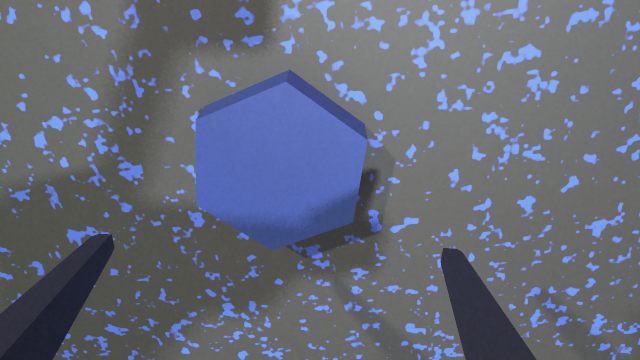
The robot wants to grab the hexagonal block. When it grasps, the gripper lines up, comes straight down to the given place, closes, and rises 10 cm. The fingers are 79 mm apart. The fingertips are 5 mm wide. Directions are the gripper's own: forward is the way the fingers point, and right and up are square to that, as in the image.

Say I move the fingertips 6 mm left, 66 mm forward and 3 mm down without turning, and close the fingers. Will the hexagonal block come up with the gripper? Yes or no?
Yes

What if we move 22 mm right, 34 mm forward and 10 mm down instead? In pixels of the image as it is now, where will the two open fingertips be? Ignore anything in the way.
[231, 206] and [484, 216]
